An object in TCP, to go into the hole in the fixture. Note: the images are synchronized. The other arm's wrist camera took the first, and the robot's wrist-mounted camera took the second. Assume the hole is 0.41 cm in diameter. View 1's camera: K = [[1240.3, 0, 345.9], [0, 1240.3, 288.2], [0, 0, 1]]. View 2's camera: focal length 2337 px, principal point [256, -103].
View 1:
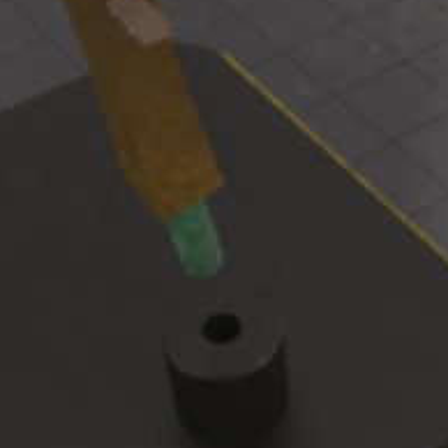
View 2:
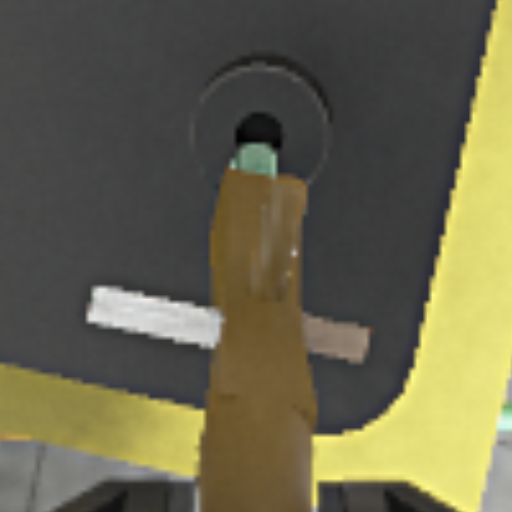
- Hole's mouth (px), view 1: [221, 328]
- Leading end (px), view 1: [203, 260]
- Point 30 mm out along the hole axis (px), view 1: [187, 88]
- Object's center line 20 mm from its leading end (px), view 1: [152, 117]
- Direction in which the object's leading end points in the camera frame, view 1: [0.11, 0.54, 0.84]
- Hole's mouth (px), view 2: [259, 135]
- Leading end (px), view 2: [255, 164]
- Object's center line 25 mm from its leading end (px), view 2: [255, 272]
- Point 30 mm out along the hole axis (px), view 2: [245, 184]
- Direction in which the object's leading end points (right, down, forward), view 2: [0.00, -0.19, 0.98]
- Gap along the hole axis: 10.7 mm
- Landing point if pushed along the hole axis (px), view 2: [260, 147]
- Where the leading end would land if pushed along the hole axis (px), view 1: [214, 335]
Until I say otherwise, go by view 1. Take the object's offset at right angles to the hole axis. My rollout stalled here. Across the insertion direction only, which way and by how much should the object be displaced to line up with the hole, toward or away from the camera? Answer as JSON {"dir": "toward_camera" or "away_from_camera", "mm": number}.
{"dir": "away_from_camera", "mm": 0.7}
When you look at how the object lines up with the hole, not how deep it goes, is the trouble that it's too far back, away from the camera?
No
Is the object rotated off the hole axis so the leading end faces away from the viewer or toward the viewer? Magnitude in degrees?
8° away
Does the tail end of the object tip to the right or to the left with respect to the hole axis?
Left
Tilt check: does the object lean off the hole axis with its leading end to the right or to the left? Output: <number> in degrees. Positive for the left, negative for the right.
-7
